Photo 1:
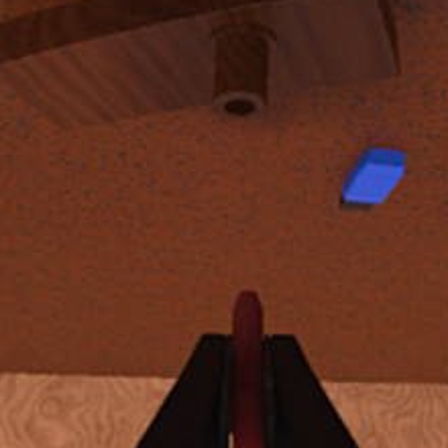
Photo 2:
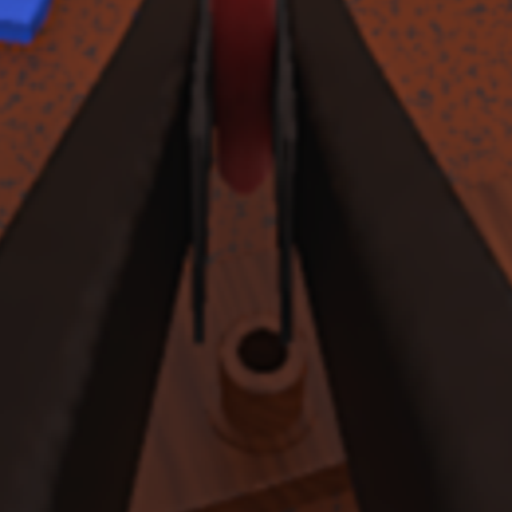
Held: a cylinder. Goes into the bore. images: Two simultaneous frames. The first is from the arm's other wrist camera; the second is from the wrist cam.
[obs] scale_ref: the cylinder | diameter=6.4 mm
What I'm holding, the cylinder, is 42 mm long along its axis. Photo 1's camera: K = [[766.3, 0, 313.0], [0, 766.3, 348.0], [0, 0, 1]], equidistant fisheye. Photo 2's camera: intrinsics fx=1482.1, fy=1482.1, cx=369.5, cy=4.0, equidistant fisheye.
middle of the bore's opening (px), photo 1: (239, 107)
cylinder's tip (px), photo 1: (247, 292)
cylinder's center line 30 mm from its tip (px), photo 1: (248, 440)
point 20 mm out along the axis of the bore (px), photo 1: (237, 187)
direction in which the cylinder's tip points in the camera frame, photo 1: [-0.02, -0.98, 0.21]
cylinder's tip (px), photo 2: (244, 181)
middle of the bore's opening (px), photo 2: (263, 351)
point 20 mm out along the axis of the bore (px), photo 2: (264, 282)
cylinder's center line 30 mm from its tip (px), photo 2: (242, 13)
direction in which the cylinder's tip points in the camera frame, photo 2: [-0.06, 0.64, 0.77]
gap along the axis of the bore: 43.3 mm
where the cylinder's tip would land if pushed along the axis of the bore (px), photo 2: (243, 348)
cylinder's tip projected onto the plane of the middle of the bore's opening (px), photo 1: (251, 108)
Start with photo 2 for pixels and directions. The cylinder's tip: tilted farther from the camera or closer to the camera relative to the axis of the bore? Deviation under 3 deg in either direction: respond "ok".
ok
